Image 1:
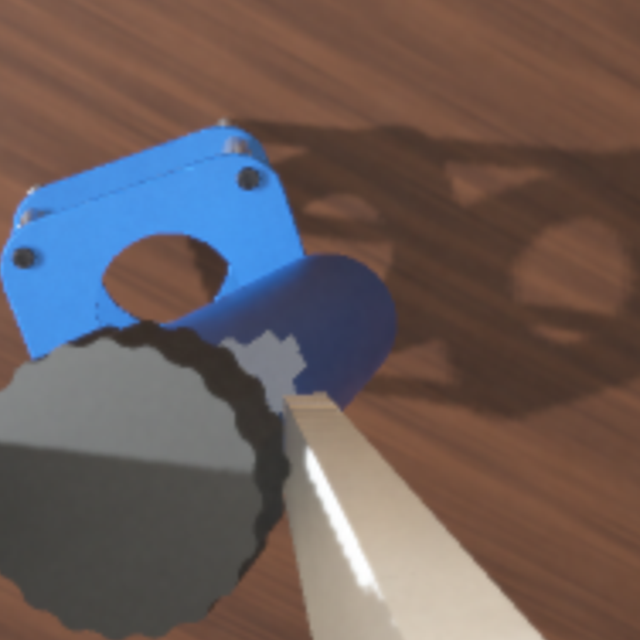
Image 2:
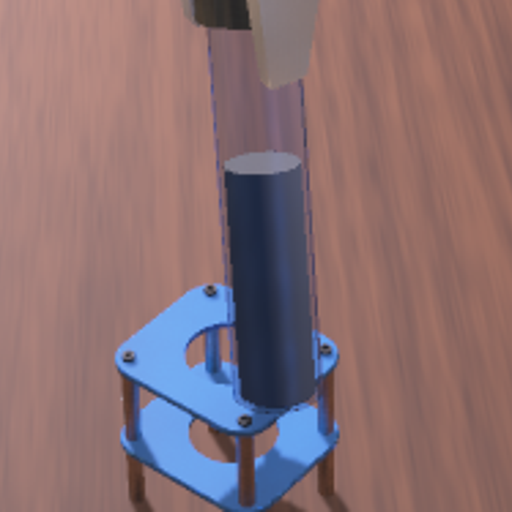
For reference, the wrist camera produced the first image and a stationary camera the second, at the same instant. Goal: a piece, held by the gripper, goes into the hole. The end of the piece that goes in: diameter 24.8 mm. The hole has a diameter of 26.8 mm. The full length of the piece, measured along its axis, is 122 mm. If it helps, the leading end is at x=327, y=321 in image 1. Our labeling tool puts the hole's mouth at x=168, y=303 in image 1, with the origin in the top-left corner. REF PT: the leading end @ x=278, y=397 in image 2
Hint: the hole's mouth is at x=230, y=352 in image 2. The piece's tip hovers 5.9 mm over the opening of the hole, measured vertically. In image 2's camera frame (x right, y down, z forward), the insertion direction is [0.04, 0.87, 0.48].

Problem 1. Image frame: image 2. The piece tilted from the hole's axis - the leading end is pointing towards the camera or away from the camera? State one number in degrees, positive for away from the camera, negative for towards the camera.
-19.8
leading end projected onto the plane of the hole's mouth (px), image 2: x=278, y=413
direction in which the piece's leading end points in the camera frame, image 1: [0.32, -0.15, 0.93]
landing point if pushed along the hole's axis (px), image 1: x=323, y=311
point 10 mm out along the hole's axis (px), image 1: x=170, y=319
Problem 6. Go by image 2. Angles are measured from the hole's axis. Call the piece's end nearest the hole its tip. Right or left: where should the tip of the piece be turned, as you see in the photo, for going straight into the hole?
left
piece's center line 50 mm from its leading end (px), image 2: x=266, y=224
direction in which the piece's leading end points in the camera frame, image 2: [0.07, 0.98, 0.16]
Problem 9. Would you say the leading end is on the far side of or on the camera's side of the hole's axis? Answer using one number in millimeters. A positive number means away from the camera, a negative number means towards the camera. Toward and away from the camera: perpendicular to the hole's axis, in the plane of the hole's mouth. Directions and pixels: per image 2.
-25.2
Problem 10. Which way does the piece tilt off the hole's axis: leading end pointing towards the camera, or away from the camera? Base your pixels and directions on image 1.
away
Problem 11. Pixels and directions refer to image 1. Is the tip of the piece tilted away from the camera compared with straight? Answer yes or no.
yes
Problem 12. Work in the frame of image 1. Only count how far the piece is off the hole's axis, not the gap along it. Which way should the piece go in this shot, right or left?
It should go left.
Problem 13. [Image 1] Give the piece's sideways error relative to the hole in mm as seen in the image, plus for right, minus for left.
+26.7 mm
